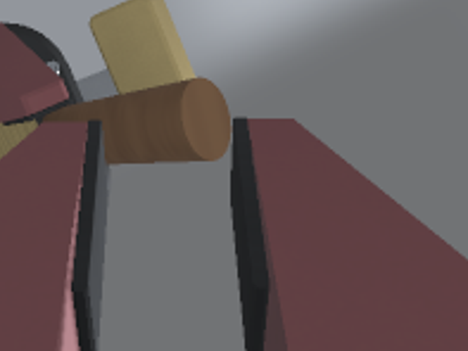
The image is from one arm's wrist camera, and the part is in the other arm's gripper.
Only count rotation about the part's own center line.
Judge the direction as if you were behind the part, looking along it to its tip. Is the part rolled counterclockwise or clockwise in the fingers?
counterclockwise

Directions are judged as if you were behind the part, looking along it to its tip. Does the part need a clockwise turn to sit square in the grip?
yes
